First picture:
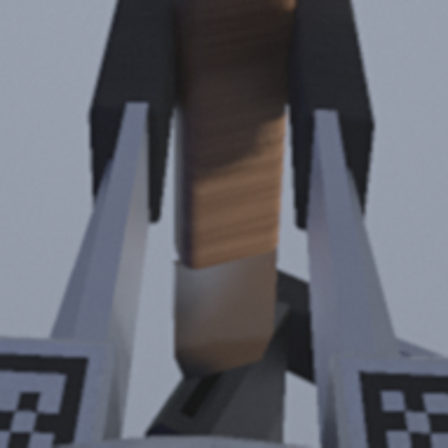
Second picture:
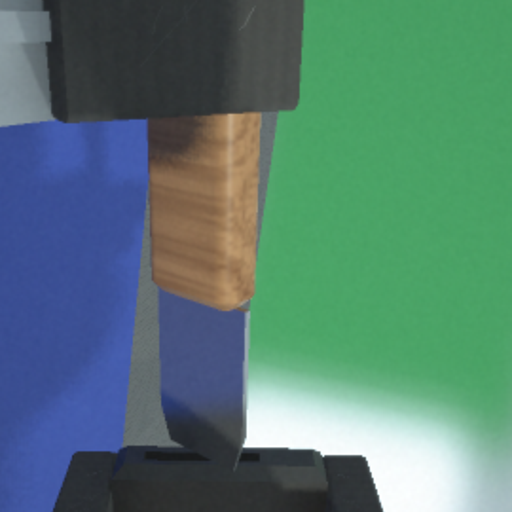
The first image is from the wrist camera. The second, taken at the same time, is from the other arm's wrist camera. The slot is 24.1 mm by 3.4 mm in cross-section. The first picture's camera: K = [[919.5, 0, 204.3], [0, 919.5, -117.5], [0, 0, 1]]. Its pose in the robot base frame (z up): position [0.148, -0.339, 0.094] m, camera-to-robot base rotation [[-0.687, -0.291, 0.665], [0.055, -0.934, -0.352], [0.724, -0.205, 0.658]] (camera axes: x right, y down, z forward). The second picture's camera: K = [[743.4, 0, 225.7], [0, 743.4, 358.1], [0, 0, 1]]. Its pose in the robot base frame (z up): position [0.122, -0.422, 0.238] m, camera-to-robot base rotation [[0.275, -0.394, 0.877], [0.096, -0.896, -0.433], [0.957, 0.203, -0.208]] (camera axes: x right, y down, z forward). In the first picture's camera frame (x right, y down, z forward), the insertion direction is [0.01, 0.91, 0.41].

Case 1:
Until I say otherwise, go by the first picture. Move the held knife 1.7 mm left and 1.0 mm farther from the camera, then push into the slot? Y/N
No. Roll the held knife 40.8° counterclockwise, as seen from its rear end. Then make that move, and slide it straight in.
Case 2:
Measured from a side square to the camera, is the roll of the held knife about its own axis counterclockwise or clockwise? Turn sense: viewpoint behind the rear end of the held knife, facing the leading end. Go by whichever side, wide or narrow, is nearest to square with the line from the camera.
counterclockwise
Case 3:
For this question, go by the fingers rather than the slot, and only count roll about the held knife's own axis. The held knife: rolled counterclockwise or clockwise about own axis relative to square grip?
counterclockwise
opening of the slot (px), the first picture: (214, 371)
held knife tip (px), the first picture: (222, 369)
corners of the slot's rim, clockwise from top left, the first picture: (234, 327), (247, 333), (192, 419), (178, 411)
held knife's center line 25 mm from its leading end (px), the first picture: (225, 285)
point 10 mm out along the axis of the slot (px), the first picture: (214, 338)
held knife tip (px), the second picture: (201, 454)
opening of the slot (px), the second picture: (201, 456)
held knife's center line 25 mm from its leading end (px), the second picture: (201, 343)
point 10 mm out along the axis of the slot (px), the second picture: (202, 414)
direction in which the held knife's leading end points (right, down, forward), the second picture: [-0.02, 0.90, 0.43]
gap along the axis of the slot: 1.8 mm
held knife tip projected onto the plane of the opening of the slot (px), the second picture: (201, 461)
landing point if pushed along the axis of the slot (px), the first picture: (222, 375)
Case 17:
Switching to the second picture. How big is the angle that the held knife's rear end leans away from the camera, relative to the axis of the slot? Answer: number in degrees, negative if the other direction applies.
-1.3
